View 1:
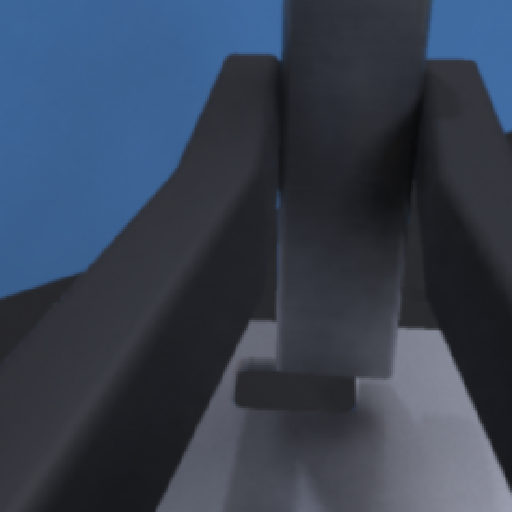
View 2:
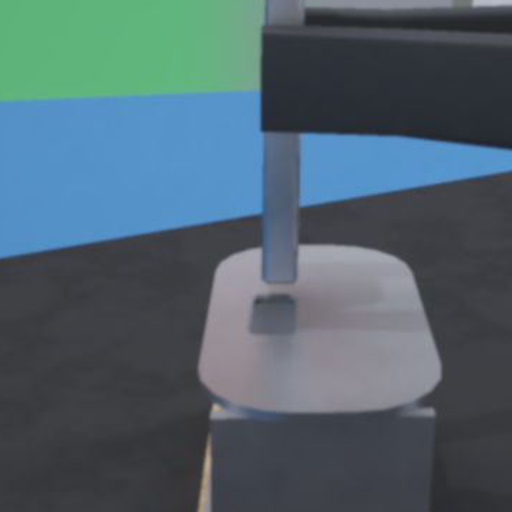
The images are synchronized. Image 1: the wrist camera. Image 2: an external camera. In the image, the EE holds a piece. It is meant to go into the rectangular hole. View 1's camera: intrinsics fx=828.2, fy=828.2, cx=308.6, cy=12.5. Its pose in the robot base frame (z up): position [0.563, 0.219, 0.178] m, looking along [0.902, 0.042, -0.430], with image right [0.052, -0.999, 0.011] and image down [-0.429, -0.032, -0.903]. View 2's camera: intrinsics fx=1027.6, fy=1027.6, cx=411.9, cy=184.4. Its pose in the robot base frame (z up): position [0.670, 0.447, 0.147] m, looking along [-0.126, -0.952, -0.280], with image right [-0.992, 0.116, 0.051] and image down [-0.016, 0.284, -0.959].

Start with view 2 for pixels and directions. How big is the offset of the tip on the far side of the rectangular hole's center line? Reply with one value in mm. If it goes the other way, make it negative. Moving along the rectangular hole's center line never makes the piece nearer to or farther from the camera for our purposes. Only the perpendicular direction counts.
7.1

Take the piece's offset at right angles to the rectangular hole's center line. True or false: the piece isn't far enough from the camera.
False

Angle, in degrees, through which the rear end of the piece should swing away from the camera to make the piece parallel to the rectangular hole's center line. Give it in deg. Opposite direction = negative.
-1

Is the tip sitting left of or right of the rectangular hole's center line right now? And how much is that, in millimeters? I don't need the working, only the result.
1.3 mm right

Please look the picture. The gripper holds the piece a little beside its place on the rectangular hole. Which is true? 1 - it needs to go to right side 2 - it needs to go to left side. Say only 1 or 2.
2
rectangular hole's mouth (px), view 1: (295, 384)
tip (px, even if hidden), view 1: (334, 361)
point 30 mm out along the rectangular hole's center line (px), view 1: (295, 258)
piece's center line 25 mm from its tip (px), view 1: (341, 252)
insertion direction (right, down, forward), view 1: [-0.01, 0.90, 0.43]
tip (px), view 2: (279, 270)
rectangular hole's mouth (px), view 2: (273, 313)
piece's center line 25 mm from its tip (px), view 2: (281, 167)
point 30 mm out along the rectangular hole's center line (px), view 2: (275, 189)
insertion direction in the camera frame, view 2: [-0.05, 0.96, 0.28]
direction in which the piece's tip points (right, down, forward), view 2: [-0.05, 0.96, 0.26]
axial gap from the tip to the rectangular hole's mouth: 8.0 mm
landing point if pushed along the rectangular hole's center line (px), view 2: (279, 301)
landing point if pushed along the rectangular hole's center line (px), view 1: (333, 392)

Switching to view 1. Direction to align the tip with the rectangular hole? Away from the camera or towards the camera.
away
